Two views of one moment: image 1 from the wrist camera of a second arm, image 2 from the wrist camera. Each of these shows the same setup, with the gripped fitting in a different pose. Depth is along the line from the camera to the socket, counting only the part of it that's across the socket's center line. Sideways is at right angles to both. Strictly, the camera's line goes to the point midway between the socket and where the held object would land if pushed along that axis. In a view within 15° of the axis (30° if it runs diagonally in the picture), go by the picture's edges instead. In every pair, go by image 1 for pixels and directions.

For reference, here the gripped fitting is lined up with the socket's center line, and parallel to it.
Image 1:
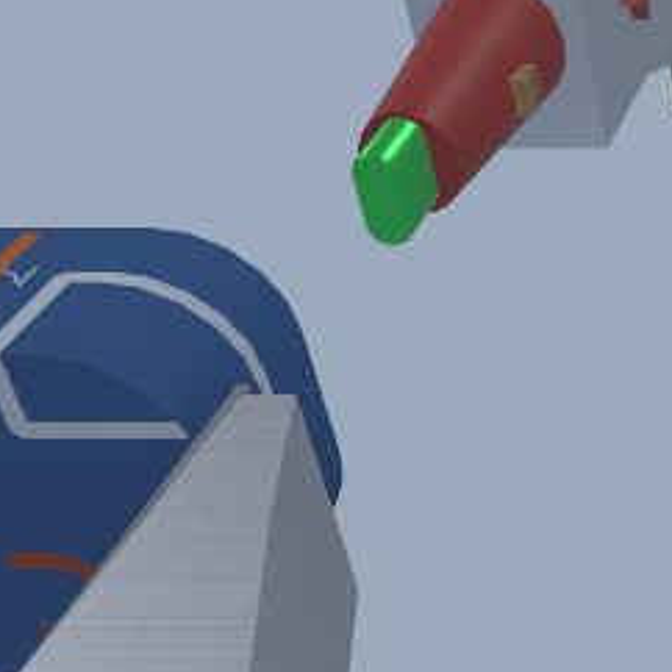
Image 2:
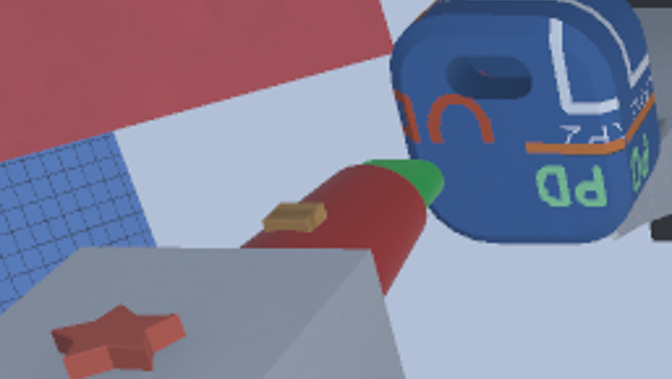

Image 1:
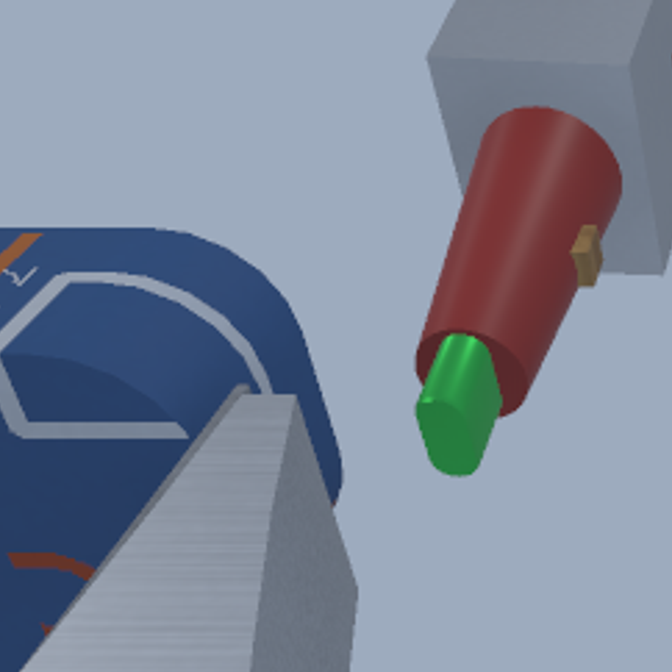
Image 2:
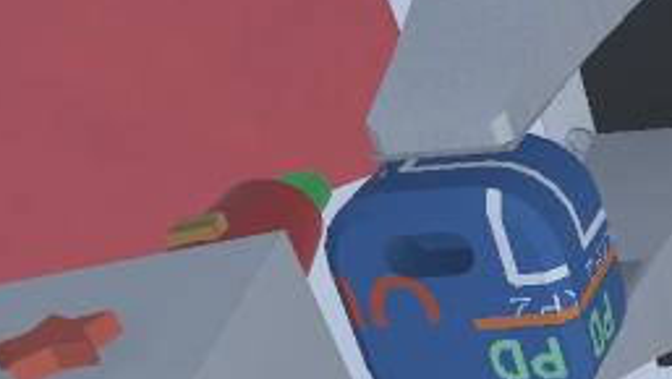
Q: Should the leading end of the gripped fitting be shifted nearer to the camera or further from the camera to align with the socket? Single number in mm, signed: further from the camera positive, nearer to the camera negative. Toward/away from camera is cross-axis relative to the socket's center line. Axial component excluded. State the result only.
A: -0.4
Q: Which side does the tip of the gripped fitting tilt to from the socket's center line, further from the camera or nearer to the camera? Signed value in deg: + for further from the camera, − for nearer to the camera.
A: 7
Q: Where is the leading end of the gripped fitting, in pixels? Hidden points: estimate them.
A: [446, 439]
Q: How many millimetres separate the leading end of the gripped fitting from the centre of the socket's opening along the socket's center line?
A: 5.8 mm

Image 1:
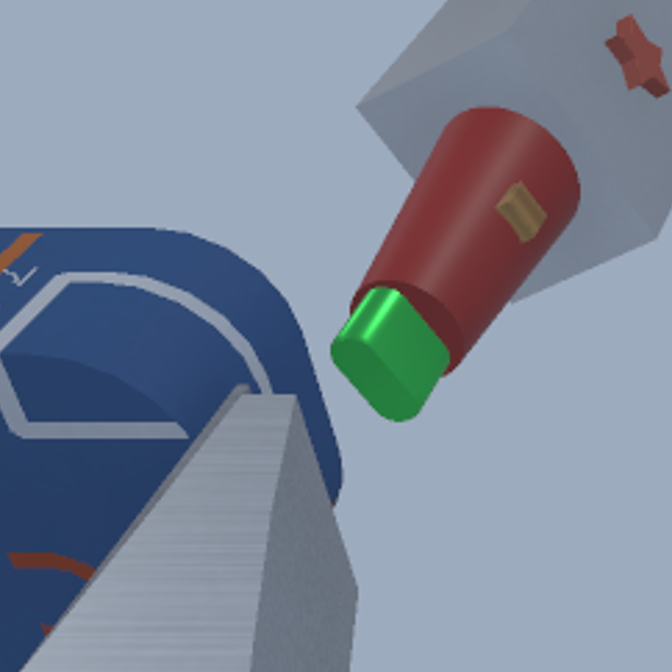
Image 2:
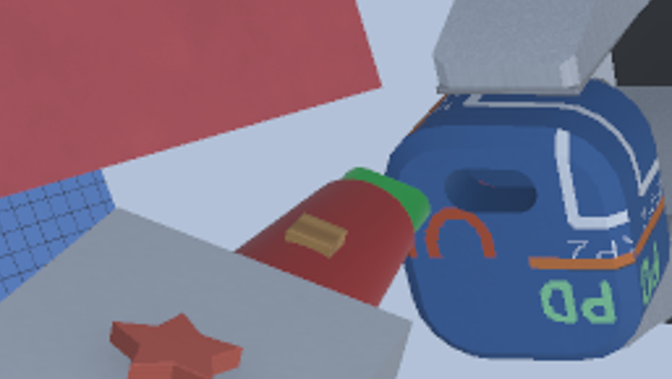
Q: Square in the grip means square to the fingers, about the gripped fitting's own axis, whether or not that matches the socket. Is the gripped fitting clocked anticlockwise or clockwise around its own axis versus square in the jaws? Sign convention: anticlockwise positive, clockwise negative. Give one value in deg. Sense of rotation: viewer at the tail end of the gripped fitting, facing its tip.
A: -26
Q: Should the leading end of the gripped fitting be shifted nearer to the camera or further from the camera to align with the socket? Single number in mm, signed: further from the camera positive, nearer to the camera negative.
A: -2.0
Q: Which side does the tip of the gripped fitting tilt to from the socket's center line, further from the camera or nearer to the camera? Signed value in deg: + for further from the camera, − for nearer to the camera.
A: 1
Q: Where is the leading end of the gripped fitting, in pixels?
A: [374, 381]
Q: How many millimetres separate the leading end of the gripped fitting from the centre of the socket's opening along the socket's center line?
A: 9.7 mm

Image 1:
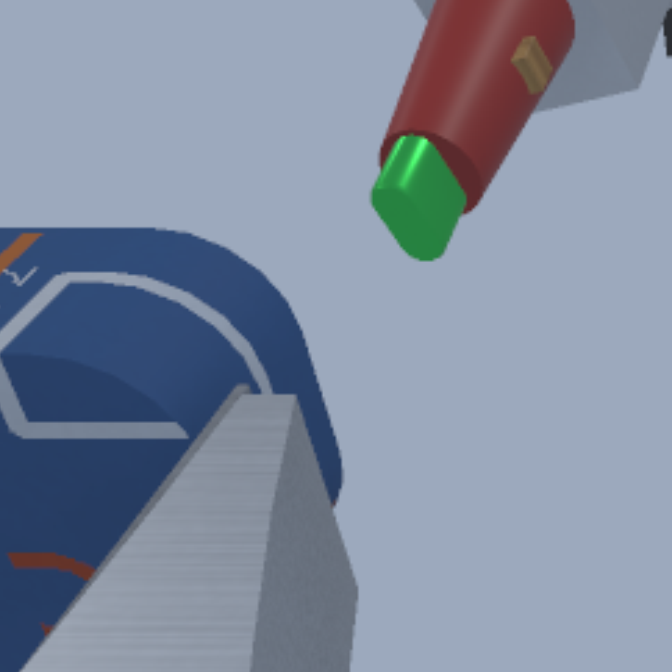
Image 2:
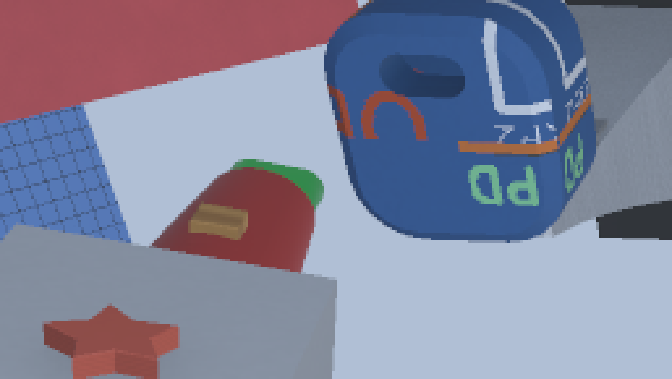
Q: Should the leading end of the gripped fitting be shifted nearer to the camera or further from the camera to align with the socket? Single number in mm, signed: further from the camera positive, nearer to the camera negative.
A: -2.3
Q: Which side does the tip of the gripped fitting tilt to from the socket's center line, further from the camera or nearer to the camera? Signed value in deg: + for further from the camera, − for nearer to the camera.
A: 8
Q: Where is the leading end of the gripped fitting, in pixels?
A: [406, 224]
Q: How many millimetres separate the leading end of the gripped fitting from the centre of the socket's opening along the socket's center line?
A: 28.8 mm

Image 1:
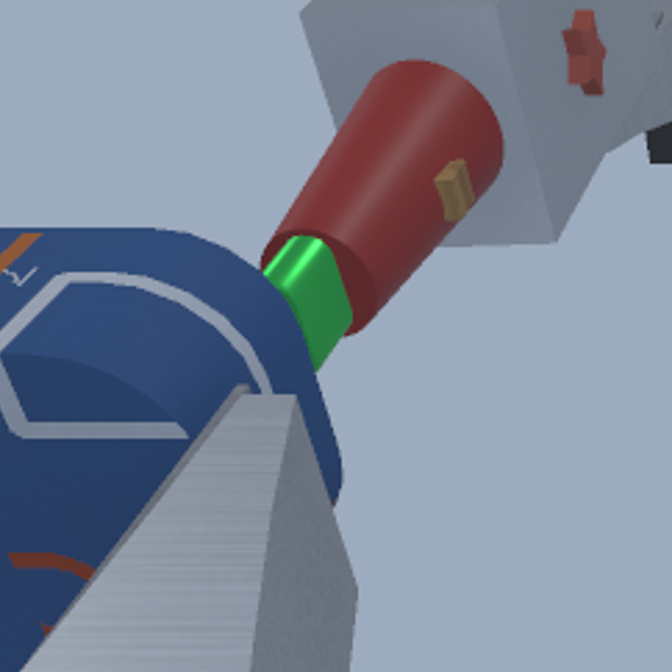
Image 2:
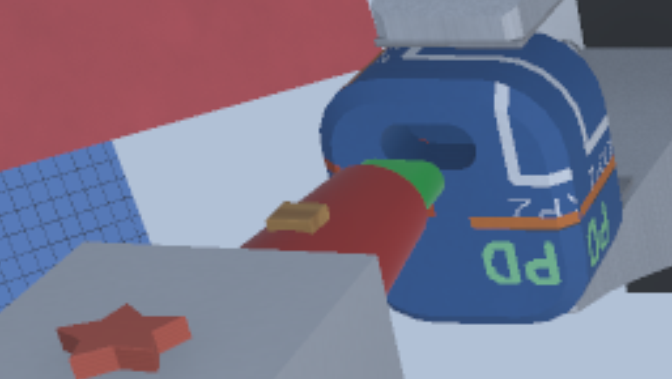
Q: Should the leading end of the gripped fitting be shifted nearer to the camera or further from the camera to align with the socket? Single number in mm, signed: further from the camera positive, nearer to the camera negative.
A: -0.1
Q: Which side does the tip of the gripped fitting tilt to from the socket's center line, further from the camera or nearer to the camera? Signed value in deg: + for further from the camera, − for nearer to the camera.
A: 0
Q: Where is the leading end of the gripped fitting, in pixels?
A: [281, 333]
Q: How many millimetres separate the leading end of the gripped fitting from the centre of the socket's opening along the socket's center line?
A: 6.9 mm
